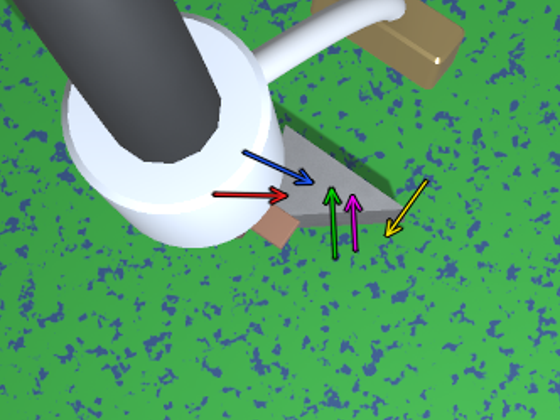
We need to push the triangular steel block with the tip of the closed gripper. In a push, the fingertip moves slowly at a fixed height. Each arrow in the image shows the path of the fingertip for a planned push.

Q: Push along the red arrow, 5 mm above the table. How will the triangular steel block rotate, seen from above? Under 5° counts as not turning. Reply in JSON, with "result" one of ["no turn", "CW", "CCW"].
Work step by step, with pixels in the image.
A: The push goes from [214, 194] to [284, 195].
In the image, it goes mostly right.
The center of mass is at [317, 190]. Projected to the push's height, it's at [318, 196].
The push's line passes through the center of mass.
Pushing right, through the center of mass, slides it with almost no turn.
Answer: {"result": "no turn"}
